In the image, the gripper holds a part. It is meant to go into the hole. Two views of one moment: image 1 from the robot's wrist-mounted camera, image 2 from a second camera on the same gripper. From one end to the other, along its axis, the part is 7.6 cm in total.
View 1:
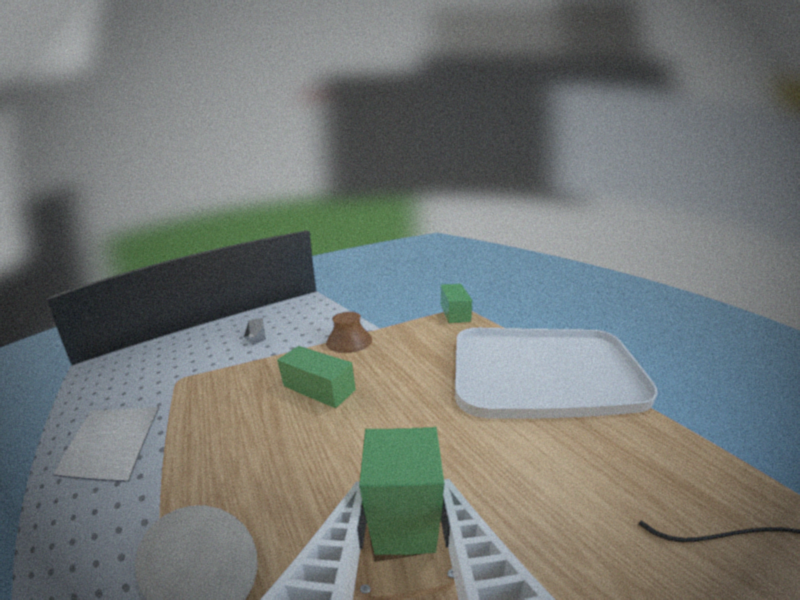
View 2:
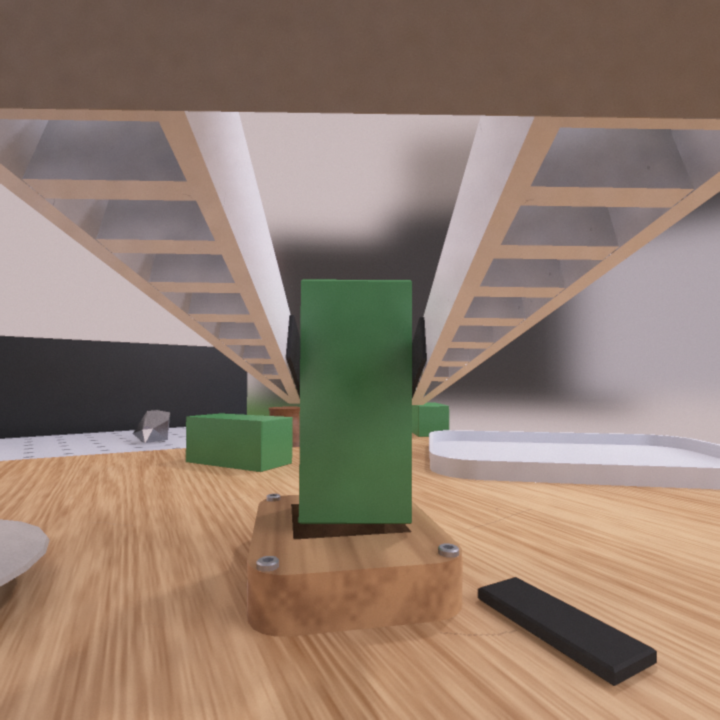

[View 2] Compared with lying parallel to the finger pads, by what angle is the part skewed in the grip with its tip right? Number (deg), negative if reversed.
1

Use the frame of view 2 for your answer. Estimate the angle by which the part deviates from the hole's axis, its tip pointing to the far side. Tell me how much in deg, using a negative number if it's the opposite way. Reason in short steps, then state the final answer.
If it were straight, the part would be seen about 74° from end-on
It's seen about 73° from end-on
Its top leans 74 - 73 = 1° to the near side, so its tip points to the far side
Answer: 1

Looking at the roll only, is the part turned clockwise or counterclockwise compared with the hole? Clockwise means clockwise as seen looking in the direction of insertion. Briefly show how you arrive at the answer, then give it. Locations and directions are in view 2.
Across its tip, its midline runs from [307, 506] to [403, 507]
Matched to the hole, that would run from [306, 509] to [402, 504]
So it's rolled about 10° clockwise
Answer: clockwise

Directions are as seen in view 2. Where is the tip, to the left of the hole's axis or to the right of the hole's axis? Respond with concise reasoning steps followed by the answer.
Tip at [355, 507], hole at [345, 516]
Gap along the axis ≈ 3.4 mm
Pushed straight in, it lands at [355, 517]
Its miss has a component of 10.0 px right
Scale that way ≈ 2.86 px/mm
Offset = 10.0 / 2.86 = 3.5 mm
Answer: right
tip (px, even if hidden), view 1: [405, 530]
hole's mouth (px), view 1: [399, 532]
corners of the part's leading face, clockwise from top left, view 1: [377, 508], [431, 506], [435, 552], [376, 554]
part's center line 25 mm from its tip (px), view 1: [404, 510]
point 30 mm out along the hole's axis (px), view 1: [397, 508]
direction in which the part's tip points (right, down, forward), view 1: [0.03, 0.93, 0.37]
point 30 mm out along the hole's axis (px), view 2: [345, 430]
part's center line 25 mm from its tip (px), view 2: [355, 435]
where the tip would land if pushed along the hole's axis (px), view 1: [405, 532]

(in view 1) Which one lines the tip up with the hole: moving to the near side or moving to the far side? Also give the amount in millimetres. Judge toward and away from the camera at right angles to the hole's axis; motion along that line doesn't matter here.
far side, 0.4 mm

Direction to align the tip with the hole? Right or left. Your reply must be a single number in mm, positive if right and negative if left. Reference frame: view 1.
-3.5

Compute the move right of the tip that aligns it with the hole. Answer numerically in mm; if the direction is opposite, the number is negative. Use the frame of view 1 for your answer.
-3.5
